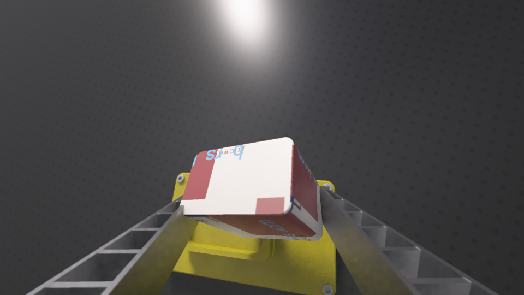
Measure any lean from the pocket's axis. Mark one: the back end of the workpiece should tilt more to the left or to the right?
right
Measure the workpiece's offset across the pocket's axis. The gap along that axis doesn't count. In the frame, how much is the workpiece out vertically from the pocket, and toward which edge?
5.6 mm, toward the top edge
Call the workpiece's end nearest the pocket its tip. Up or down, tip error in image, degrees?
Down 16°
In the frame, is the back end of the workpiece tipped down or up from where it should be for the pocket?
up
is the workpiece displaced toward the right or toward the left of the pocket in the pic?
toward the right
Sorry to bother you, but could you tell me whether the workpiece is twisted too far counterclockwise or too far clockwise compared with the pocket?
Counterclockwise
